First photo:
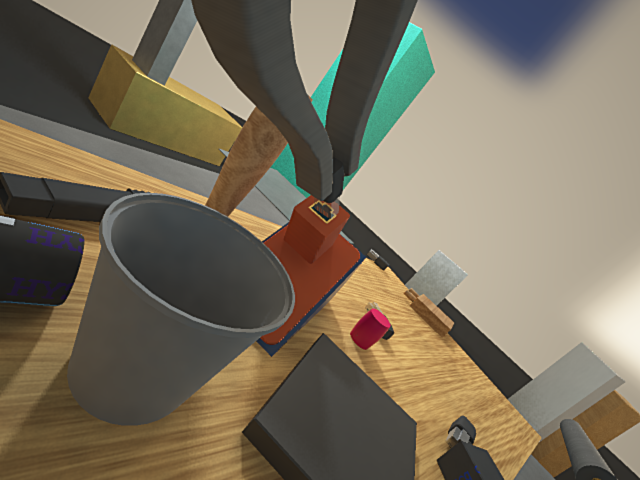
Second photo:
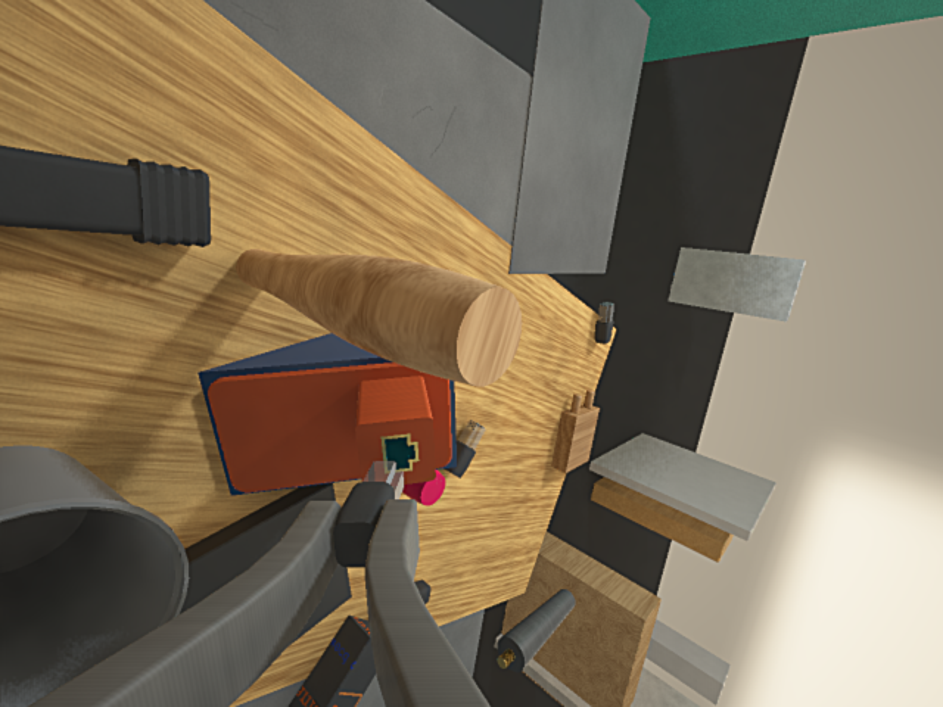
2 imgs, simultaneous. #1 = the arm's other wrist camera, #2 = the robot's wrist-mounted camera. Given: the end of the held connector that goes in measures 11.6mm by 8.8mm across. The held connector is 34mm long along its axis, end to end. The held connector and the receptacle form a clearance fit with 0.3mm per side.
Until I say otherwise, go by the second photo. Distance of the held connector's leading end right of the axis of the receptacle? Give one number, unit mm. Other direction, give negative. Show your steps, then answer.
Tip at (385,478), receptacle at (397,453)
Gap along the axis ≈ 7.6 mm
Pushed straight in, it lands at (385,463)
Its miss has a component of 12.3 px left
Scale that way ≈ 3.13 px/mm
Offset = 12.3 / 3.13 = 3.9 mm
So: -3.9
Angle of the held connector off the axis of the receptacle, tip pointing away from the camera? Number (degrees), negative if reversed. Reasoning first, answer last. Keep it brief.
Tip at (385,478)
30 mm back along its center line: (360,535)
If it were straight, that would be at (388,553)
The difference has a component of 17.1 px towards the camera
At about 3.1 px/mm, that's 17.1 / 3.1 = 5.5 mm
Its rear end leans asin(5.5 / 30) = 11° that way, so its tip points away from the camera
So: 11
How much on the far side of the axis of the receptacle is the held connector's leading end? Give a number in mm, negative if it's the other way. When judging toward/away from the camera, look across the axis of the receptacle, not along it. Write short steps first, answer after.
The second photo: tip at (385,478), receptacle at (397,453)
The first photo: tip at (326,210), receptacle at (322,211)
Let g be the gap along the axis, d the offset away from the second photo's camera, and s the offset to the right in the second photo
s ≈ -3.9 mm
In the second photo it looks 7.0 mm out along the axis: 0.57 g + 0.82 d + 0.02 s = 7.0
In the first photo it looks 1.5 mm out along the axis: 0.67 g - 0.29 d + 0.68 s = 1.5
Solving: g = 7.6 mm, d = 3.3 mm
So: 3.3
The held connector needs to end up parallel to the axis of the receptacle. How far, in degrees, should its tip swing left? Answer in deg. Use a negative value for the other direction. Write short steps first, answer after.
Tip at (385,478)
30 mm back along its center line: (360,535)
If it were straight, that would be at (388,553)
The difference has a component of 26.8 px left
At about 4.16 px/mm, that's 26.8 / 4.16 = 6.4 mm
Its rear end leans asin(6.4 / 30) = 12° that way, so its tip points right
So: 12
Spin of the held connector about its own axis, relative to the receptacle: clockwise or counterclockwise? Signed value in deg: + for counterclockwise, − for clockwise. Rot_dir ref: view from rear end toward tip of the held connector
0
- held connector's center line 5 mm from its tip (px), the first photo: (326,204)
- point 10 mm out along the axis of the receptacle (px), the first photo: (327,200)
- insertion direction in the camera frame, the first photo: [-0.28, 0.54, 0.79]
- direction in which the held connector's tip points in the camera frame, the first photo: [0.00, 0.53, 0.85]
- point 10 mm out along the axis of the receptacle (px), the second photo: (398,472)
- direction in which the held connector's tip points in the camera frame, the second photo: [0.02, -0.20, 0.98]
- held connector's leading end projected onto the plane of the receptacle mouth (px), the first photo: (322,218)
